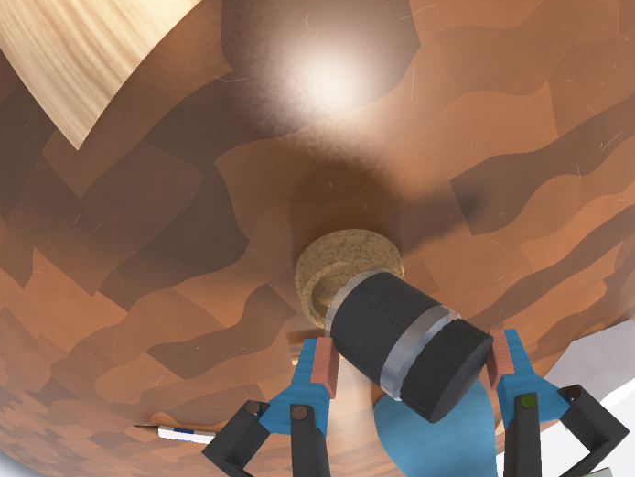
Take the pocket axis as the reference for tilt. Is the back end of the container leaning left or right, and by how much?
Right, 32°
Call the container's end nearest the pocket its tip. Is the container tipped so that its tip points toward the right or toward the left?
Its tip points toward the left.
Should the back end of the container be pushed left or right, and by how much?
Left, 32°
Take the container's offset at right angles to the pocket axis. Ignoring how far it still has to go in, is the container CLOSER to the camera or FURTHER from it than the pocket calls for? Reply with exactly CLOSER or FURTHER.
CLOSER
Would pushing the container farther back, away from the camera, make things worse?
No
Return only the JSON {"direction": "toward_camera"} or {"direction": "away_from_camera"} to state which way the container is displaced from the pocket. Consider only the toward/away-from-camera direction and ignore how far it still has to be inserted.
{"direction": "toward_camera"}
